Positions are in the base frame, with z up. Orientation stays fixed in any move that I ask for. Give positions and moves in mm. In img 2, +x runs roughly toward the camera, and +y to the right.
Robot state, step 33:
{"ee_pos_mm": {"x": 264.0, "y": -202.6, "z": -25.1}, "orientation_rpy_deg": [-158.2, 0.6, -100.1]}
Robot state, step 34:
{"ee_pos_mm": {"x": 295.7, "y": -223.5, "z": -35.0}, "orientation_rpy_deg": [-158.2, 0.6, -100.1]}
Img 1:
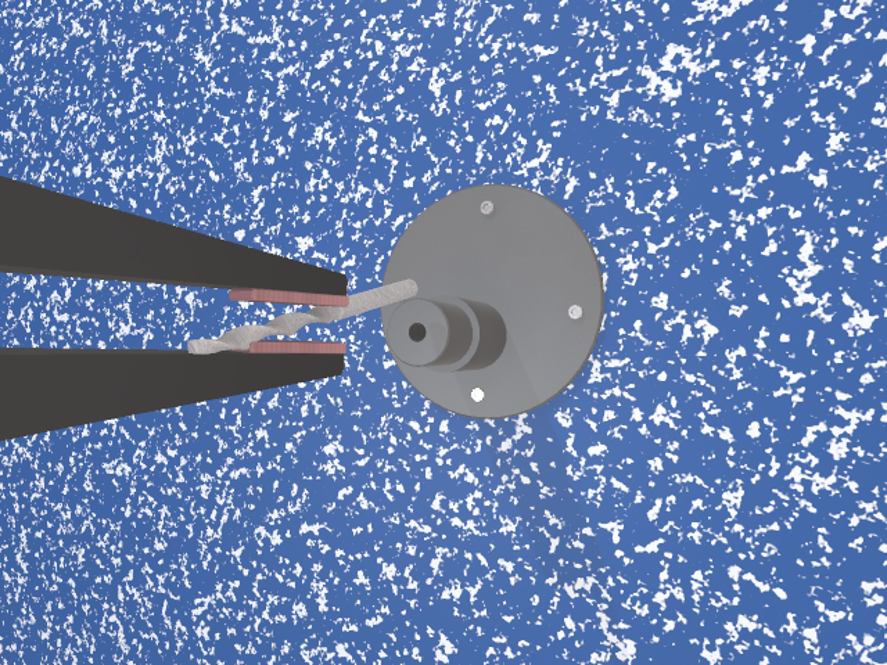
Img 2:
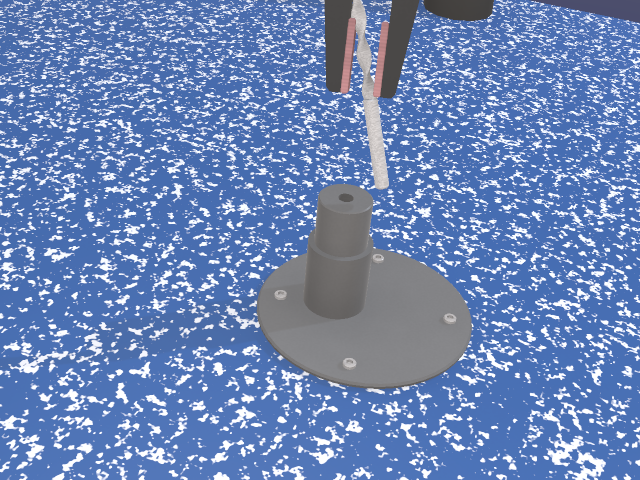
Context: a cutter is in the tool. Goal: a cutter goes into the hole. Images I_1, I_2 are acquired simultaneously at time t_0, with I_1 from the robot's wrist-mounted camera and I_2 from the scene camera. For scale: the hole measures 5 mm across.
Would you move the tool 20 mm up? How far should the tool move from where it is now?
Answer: {"x": 0.0, "y": 0.0, "z": 20.0}
